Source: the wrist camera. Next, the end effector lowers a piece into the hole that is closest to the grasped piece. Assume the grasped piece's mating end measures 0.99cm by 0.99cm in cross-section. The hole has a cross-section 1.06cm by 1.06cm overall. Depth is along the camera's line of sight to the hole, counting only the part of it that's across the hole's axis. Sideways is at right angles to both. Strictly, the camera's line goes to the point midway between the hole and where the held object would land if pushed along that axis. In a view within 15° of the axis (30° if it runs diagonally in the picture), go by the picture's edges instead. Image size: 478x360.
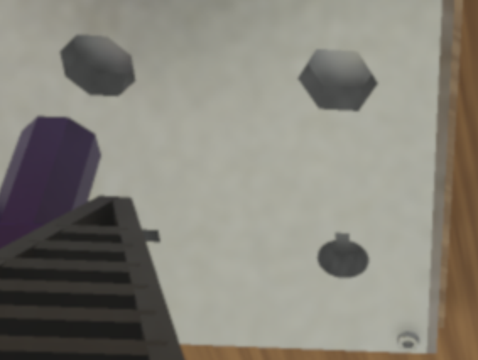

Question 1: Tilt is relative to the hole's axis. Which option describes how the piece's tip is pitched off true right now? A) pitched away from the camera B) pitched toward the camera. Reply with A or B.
B
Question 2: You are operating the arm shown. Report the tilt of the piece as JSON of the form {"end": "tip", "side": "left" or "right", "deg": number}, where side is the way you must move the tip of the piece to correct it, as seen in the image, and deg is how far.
{"end": "tip", "side": "right", "deg": 5}
